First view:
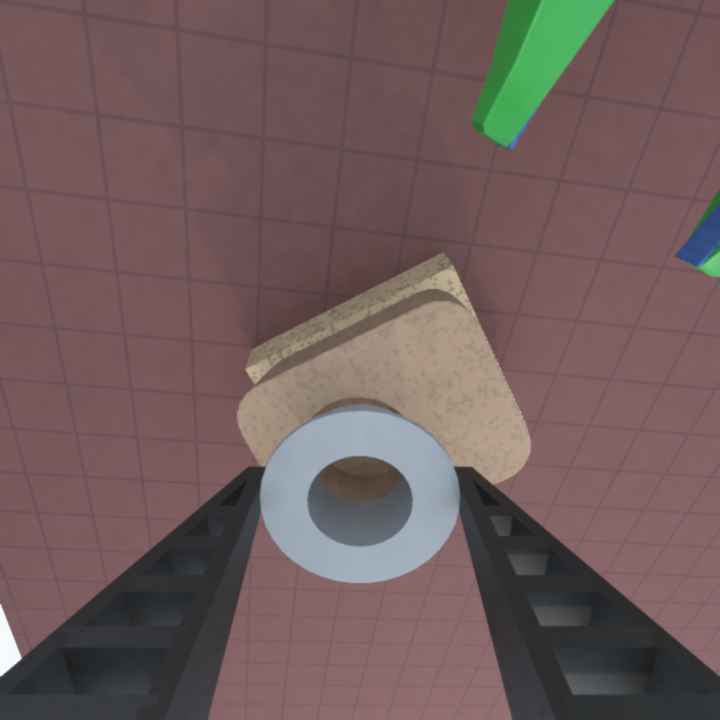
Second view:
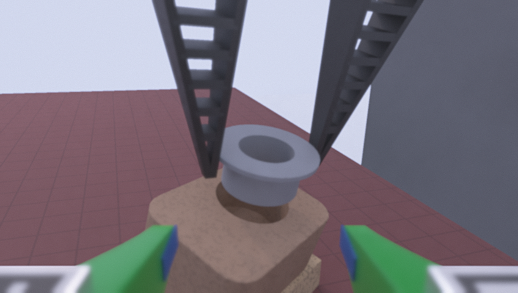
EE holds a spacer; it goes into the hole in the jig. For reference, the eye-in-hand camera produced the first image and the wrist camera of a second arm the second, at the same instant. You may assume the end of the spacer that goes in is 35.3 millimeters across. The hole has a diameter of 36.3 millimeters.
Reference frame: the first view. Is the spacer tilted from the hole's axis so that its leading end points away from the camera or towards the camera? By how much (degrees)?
towards, 3 deg
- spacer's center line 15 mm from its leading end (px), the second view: (265, 154)
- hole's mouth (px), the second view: (252, 198)
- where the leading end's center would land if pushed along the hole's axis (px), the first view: (363, 445)
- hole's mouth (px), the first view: (359, 454)
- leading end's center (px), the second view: (259, 183)

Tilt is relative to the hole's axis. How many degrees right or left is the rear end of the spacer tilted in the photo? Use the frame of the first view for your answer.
5° right.

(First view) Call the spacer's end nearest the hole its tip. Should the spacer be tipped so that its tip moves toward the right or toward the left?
Its tip should move toward the right.
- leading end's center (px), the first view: (360, 463)
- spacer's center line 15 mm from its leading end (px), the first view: (360, 494)
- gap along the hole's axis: 11.1 mm
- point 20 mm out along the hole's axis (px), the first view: (352, 488)
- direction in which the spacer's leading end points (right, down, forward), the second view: [-0.17, 0.87, 0.45]
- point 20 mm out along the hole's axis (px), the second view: (264, 163)
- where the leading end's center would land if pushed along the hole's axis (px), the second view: (253, 201)

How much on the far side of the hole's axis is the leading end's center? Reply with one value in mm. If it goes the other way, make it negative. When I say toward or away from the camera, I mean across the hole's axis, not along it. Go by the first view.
-3.0

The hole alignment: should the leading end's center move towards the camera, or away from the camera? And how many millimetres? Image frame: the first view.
away, 3.0 mm
